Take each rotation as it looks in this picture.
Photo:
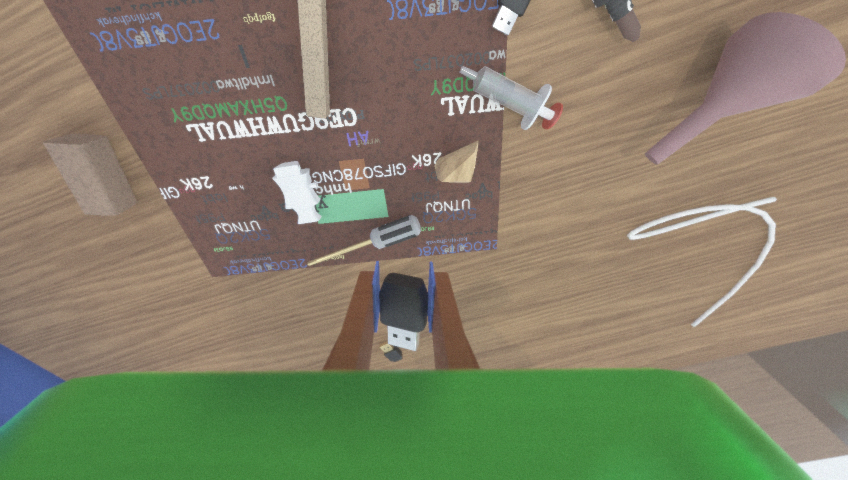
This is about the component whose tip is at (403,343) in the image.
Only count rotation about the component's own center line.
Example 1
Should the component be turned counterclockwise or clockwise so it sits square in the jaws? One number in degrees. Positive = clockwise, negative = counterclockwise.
-19
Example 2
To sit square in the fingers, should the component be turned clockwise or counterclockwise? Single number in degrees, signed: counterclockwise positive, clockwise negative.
19
